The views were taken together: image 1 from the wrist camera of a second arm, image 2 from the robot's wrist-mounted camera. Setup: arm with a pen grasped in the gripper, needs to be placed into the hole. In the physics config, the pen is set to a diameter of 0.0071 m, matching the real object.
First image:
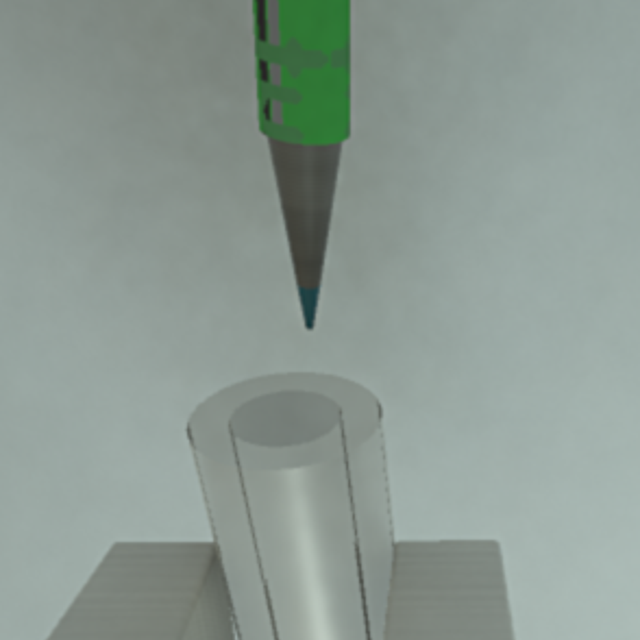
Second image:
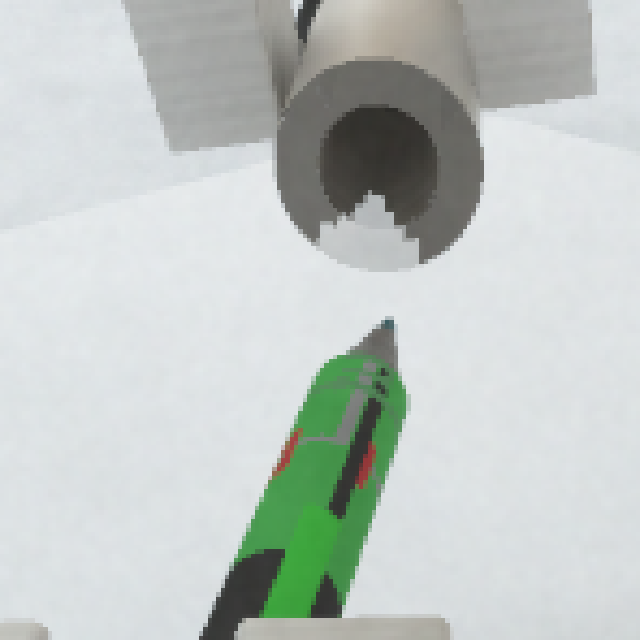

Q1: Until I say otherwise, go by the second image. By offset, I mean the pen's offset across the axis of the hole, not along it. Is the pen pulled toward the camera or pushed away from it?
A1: pushed
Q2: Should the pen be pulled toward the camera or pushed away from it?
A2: pulled
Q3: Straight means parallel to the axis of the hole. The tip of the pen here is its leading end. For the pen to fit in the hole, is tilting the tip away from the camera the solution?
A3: Yes
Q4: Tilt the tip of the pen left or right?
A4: Left
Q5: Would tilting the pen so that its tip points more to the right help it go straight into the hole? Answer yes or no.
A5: no
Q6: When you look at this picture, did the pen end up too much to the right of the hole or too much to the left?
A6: right
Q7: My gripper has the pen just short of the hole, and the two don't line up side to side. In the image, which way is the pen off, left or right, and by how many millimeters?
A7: Right, 2 mm
